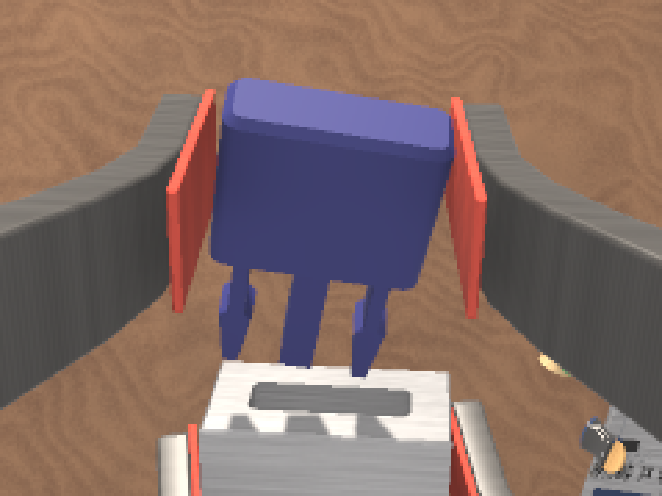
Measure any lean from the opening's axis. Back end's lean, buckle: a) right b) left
a
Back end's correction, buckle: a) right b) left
b
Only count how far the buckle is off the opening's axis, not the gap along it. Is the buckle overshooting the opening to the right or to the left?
left
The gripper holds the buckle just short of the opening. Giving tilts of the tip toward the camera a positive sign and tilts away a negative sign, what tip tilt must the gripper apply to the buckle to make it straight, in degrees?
+20°
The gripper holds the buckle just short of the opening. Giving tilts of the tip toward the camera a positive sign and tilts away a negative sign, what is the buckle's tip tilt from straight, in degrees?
-20°
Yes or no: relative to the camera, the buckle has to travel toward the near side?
No
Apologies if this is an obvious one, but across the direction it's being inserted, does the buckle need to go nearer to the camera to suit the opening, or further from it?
further
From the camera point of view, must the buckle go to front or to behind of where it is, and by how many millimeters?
To behind, 2 mm
